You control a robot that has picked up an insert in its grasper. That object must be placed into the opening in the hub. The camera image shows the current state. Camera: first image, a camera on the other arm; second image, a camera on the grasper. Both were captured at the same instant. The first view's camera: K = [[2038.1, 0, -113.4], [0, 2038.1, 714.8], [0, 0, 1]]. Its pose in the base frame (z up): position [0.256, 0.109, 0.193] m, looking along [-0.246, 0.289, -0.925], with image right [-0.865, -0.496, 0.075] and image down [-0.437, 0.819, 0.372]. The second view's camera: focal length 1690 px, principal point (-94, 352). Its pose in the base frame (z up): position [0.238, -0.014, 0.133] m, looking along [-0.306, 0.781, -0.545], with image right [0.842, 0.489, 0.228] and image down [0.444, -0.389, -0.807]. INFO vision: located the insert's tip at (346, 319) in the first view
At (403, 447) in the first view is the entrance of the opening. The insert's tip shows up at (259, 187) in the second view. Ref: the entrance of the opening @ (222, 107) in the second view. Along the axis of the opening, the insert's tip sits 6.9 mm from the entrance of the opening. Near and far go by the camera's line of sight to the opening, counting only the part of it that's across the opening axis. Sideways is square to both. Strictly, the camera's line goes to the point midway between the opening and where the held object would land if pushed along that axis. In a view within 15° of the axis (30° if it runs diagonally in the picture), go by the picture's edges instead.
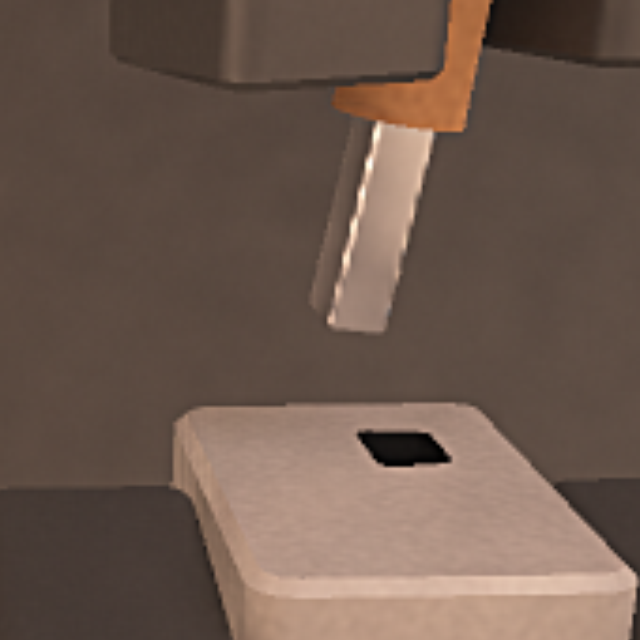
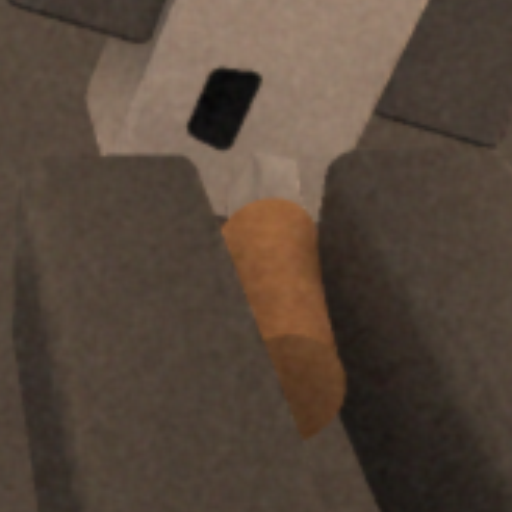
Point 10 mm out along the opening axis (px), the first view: (419, 276)
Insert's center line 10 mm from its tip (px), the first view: (389, 145)
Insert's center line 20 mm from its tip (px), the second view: (273, 299)
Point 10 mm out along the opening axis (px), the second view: (246, 159)
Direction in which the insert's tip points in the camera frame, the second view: [0.13, -0.48, 0.87]
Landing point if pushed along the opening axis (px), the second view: (243, 150)
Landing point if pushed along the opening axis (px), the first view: (337, 433)
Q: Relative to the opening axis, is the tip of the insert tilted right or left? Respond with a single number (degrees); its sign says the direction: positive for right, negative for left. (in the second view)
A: 7
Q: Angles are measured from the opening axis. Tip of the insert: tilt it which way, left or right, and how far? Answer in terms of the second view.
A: 7° to the left
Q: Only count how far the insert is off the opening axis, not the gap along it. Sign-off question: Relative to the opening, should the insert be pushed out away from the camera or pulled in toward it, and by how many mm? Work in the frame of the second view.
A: In toward the camera, 4 mm
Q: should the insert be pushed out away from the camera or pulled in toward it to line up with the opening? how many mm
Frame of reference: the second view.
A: pulled in toward the camera, 4 mm
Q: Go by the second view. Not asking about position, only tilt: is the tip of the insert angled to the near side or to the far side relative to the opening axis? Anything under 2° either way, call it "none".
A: Far side
